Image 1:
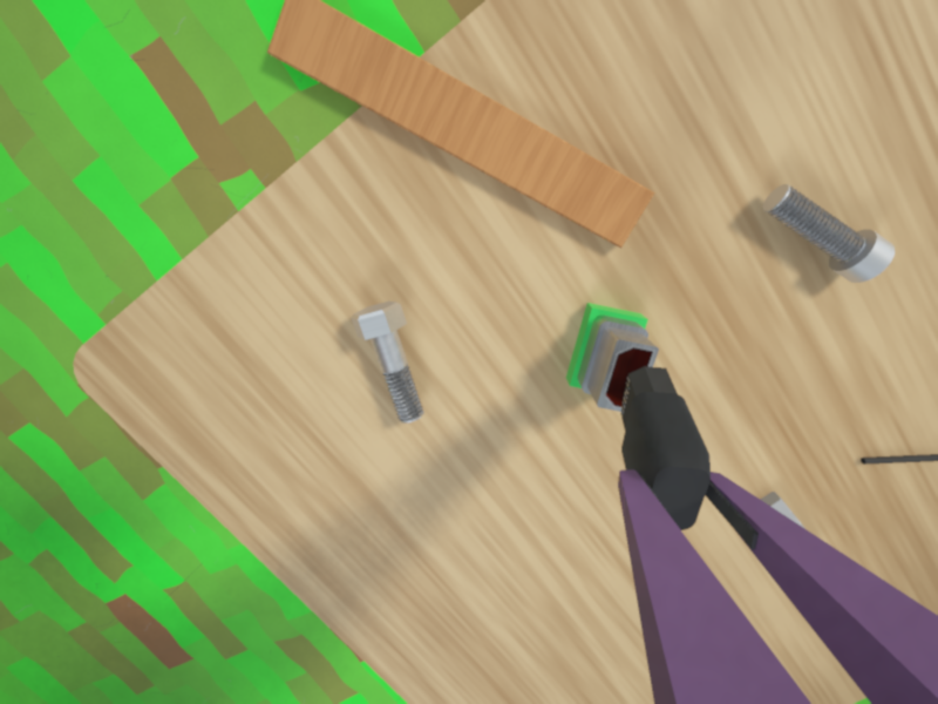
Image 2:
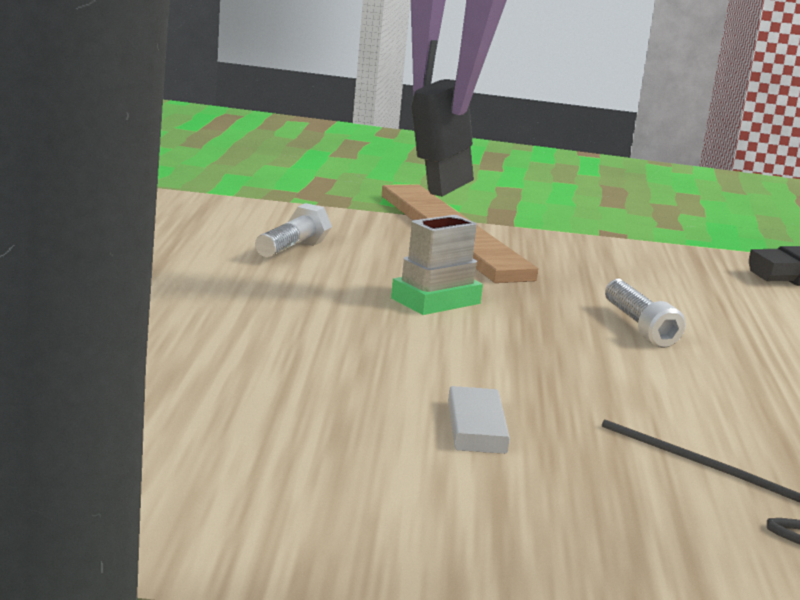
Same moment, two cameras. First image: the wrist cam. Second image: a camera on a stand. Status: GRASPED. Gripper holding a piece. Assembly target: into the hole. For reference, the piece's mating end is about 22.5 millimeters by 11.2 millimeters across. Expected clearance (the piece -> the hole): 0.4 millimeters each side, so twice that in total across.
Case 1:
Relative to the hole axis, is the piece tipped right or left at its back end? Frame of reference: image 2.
Left
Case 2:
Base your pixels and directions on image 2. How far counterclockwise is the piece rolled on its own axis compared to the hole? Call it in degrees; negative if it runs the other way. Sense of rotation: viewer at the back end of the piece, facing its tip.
9.9
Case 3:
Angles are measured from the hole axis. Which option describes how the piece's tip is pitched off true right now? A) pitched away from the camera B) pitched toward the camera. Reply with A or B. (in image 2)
A
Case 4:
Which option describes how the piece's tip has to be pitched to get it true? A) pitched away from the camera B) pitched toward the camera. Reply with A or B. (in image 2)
B
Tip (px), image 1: (641, 395)
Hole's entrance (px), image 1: (627, 377)
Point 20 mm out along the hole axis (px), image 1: (644, 400)
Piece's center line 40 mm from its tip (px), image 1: (670, 481)
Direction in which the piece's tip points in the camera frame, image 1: [0.11, -0.50, 0.86]
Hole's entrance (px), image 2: (444, 222)
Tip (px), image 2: (448, 186)
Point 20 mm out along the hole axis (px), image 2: (449, 179)
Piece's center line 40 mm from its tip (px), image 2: (440, 101)
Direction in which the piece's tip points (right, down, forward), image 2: [0.11, 0.90, 0.43]
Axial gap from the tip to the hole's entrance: 1.7 cm
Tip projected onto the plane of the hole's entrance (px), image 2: (444, 222)
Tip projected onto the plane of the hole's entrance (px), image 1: (627, 377)
